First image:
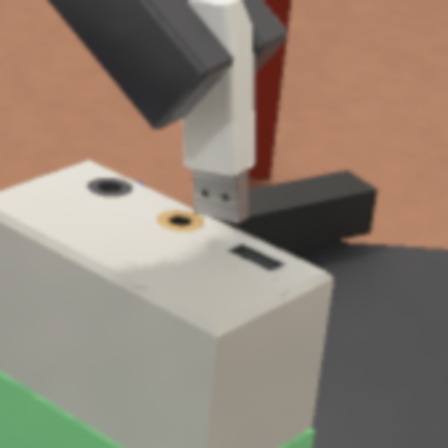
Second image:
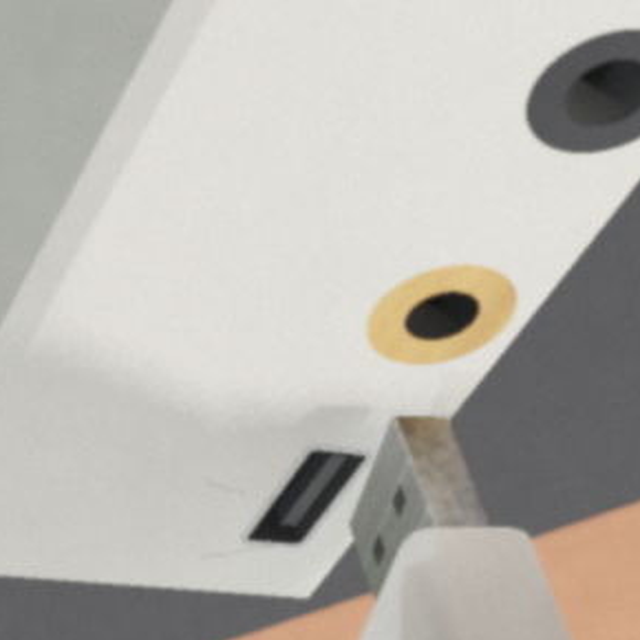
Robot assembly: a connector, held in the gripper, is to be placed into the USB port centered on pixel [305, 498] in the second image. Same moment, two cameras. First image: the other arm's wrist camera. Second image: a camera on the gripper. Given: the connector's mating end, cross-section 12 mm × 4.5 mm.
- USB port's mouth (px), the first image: [256, 257]
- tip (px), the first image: [221, 215]
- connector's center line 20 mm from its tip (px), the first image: [218, 131]
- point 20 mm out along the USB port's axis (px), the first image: [265, 175]
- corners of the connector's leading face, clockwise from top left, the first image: [193, 214], [204, 207], [249, 216], [238, 223]
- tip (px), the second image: [396, 470]
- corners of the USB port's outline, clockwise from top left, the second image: [311, 448], [368, 454], [300, 544], [244, 539]
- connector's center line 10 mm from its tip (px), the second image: [433, 569]
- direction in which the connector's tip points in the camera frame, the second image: [-0.25, -0.77, 0.59]
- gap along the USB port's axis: 5.6 mm
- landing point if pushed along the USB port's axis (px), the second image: [379, 411]
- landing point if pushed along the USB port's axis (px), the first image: [219, 237]
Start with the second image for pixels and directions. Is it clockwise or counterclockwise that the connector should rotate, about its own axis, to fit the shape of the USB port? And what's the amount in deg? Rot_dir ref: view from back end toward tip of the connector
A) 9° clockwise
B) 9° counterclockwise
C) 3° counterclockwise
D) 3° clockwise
A
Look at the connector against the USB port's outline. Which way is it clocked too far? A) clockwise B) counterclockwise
B
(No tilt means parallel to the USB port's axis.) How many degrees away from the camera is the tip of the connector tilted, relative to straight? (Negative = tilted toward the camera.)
7°
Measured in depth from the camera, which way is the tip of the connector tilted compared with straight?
Away from the camera
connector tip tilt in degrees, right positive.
-3
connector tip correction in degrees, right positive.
3
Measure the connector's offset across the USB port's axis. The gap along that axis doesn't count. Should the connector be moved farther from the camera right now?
Yes
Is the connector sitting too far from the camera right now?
No
